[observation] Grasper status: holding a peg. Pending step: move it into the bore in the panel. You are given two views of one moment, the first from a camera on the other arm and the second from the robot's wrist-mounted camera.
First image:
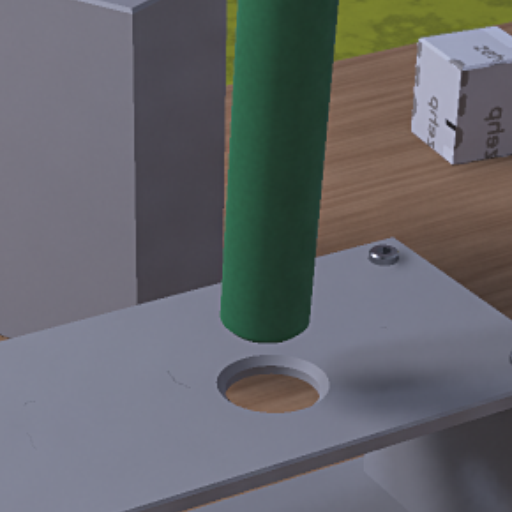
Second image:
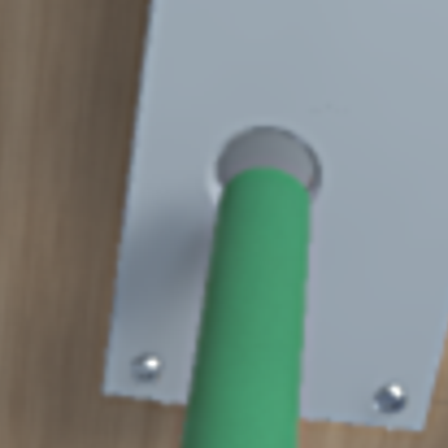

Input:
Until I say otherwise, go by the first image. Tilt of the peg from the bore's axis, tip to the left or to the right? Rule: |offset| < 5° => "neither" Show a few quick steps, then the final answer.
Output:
Tip at (264, 323)
30 mm back along its center line: (280, 103)
If it were straight, that would be at (271, 99)
The difference has a component of 9.3 px to the right
At about 8.58 px/mm, that's 9.3 / 8.58 = 1.1 mm
Its back end leans asin(1.1 / 30) = 2° that way, so its tip points to the left
So: neither

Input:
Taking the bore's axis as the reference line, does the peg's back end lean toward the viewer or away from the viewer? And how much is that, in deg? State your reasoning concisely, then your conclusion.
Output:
If it were straight, the peg would be seen about 61° from end-on
It's seen about 59° from end-on
Its back end leans 61 - 59 = 2° toward the viewer, so its tip points away from the viewer
So: toward, 2°

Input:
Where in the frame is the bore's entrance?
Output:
(272, 383)

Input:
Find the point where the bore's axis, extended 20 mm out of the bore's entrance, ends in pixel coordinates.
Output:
(277, 244)

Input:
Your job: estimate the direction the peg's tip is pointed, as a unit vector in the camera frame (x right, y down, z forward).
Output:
[-0.01, 0.79, 0.61]

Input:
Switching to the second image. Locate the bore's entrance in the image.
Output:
(263, 177)

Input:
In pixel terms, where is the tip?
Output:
(265, 203)

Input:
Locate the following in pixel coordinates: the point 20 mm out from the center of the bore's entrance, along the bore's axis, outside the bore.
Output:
(262, 262)

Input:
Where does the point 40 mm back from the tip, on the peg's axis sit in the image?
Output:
(243, 406)

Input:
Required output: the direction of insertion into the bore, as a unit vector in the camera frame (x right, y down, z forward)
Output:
[0.03, -0.36, 0.93]

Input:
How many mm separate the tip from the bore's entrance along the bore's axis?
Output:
9.2 mm

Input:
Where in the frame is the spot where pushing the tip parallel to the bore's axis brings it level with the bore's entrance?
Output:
(265, 166)

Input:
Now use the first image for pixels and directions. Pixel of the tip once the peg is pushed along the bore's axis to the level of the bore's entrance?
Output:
(262, 386)
